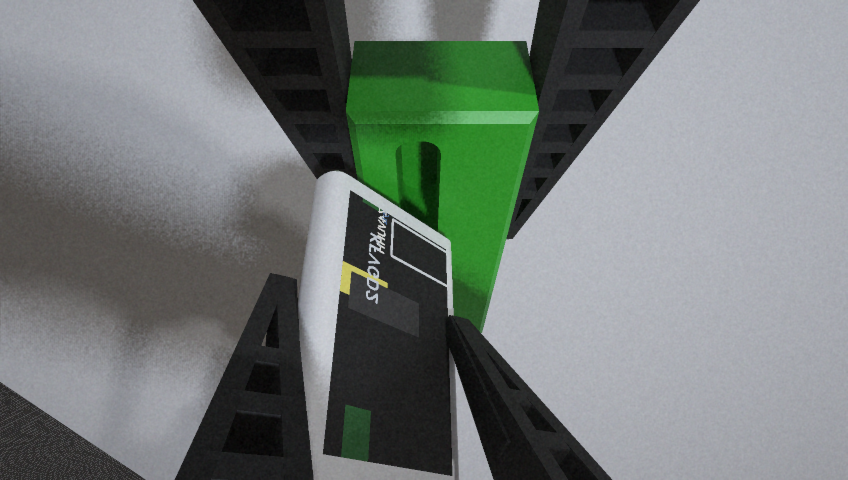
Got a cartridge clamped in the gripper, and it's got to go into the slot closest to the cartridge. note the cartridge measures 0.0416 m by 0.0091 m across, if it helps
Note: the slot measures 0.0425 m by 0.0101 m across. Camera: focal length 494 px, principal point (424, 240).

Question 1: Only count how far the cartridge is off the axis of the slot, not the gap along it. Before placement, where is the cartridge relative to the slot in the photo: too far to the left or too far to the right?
It's too far to the left.
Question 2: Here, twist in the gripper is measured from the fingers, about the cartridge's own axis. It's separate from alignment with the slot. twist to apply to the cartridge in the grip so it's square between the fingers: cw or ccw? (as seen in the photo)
ccw
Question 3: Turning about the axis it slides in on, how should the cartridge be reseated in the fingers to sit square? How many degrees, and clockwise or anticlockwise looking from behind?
19.7 degrees anticlockwise
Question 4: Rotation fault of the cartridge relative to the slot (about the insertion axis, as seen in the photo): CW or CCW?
CCW
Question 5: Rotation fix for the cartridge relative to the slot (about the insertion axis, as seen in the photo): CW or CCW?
CW
